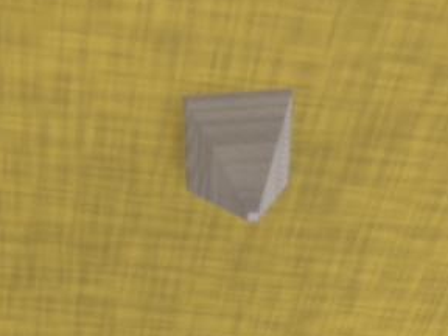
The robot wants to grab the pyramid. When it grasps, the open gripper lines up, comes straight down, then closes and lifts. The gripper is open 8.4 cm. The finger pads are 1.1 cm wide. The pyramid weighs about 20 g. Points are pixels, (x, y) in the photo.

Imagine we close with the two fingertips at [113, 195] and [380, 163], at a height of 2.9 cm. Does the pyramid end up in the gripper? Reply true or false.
true
